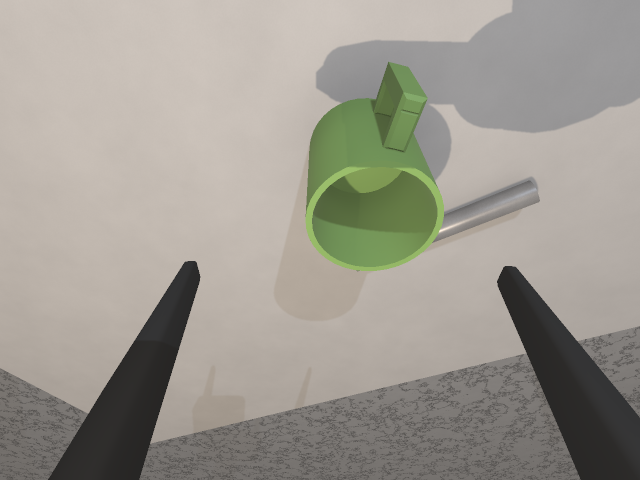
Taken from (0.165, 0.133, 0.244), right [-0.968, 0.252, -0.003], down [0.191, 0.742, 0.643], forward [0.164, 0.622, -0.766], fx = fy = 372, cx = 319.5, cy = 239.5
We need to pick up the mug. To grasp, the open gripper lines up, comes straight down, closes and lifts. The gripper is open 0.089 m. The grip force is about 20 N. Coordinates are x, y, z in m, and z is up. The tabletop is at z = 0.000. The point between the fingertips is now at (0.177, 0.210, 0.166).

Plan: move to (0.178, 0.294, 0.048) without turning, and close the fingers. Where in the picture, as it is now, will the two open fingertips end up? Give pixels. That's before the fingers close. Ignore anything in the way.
(297, 233) and (428, 235)

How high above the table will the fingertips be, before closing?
0.048 m

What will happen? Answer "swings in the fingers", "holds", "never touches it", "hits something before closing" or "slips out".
slips out

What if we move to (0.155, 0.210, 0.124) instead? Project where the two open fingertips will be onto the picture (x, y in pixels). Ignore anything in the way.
(280, 179) and (519, 183)

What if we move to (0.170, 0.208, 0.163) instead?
(219, 252) and (522, 257)

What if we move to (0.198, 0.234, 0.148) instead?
(187, 288) and (421, 291)

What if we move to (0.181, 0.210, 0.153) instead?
(196, 242) and (471, 247)
